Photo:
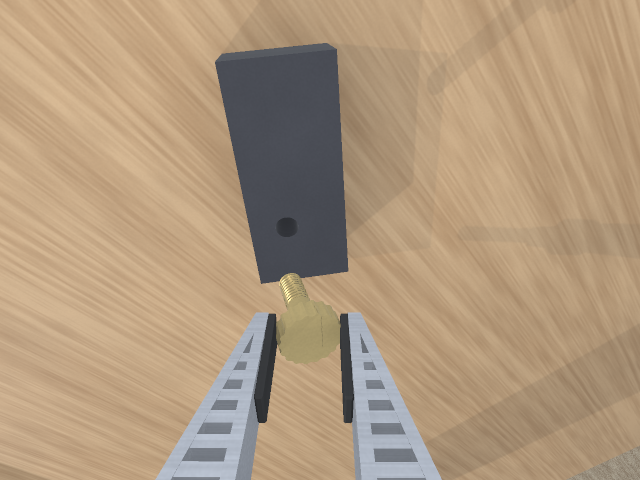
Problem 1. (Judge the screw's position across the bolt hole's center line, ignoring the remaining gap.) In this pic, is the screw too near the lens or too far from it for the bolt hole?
Too far

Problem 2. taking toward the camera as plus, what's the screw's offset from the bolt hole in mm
-10.7 mm

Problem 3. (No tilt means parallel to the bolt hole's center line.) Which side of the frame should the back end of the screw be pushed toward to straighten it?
Left
